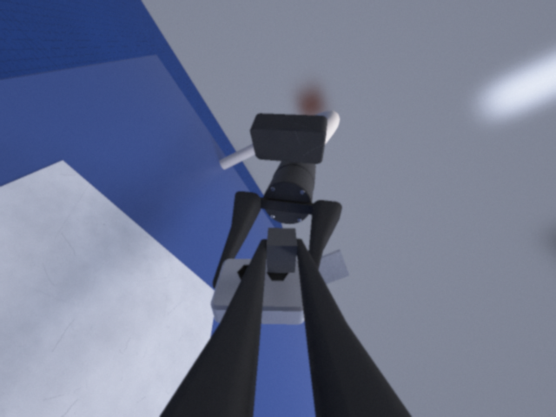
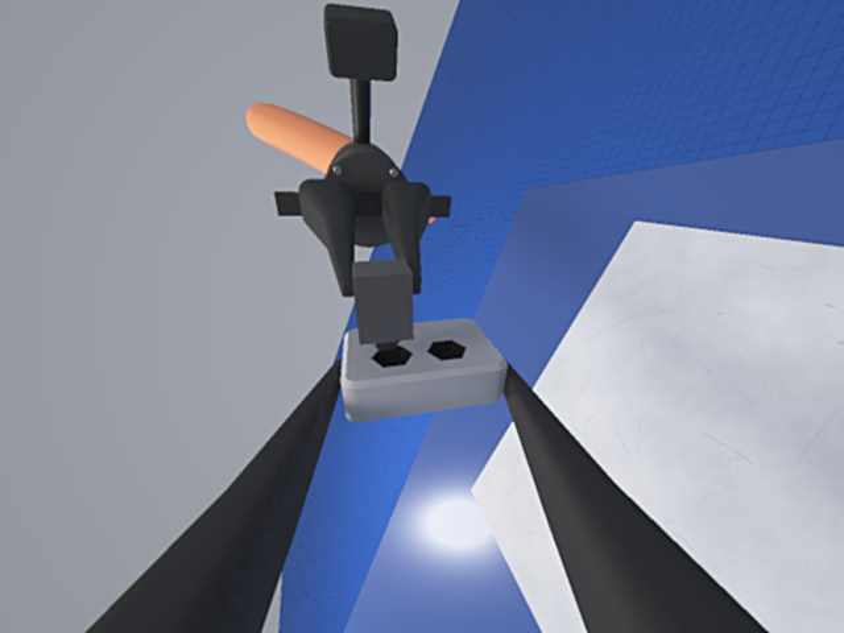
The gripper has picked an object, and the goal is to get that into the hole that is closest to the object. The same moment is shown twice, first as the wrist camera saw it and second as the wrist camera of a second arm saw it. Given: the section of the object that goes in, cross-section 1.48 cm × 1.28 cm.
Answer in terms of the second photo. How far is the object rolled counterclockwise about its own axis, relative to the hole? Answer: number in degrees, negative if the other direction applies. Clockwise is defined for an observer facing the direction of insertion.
0
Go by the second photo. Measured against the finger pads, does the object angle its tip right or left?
Right
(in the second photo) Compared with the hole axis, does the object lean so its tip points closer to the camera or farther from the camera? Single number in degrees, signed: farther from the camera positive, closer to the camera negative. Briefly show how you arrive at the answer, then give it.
If it were straight, the object would be seen about 59° from end-on
It's seen about 59° from end-on
Its back end leans 59 - 59 = 0°
Final answer: 0
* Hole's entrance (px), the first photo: (277, 272)
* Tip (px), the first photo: (280, 268)
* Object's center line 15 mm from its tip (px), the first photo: (281, 252)
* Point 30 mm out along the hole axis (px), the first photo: (278, 239)
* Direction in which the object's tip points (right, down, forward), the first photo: [-0.02, 0.85, 0.53]
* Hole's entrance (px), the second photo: (392, 355)
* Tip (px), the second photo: (385, 344)
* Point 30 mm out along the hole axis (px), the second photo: (387, 275)
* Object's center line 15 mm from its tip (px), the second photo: (383, 305)
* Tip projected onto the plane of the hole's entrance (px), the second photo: (386, 355)
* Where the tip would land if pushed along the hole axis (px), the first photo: (280, 273)
